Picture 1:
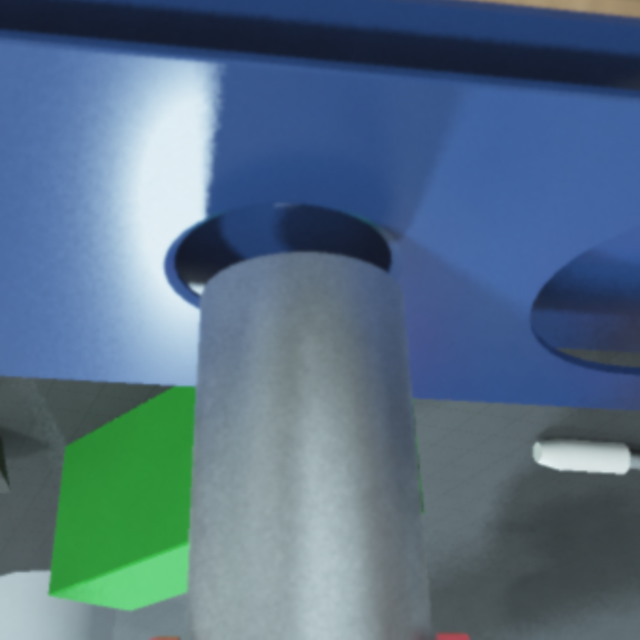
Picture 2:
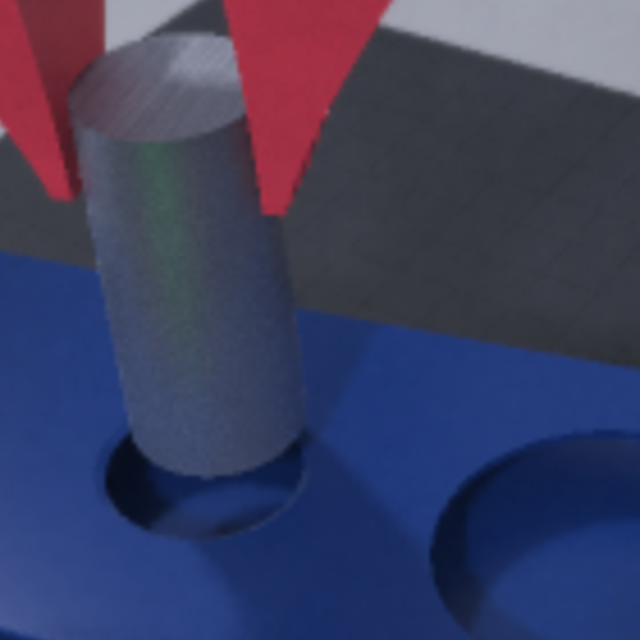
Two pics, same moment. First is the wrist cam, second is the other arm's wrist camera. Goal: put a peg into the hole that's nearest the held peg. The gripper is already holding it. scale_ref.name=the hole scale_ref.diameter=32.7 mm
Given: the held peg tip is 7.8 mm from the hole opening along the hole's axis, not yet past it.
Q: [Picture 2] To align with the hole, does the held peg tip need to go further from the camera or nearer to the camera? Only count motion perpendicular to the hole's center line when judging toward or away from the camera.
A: nearer
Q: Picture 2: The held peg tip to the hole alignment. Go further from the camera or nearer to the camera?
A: nearer
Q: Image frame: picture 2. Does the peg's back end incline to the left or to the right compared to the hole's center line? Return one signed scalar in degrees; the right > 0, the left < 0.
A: -1
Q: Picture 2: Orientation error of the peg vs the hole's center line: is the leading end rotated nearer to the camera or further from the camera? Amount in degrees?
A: further, 1 deg
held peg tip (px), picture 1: (301, 303)
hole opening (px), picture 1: (282, 270)
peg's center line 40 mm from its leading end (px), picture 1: (307, 604)
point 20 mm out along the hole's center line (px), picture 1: (285, 395)
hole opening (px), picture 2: (203, 464)
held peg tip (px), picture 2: (218, 414)
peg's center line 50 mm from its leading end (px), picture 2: (178, 157)
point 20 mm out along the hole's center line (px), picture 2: (188, 369)
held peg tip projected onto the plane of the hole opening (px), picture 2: (223, 450)
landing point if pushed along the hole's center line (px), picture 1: (300, 256)
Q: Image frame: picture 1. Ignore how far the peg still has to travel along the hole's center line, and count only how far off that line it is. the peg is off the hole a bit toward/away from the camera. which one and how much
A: toward, 3.8 mm
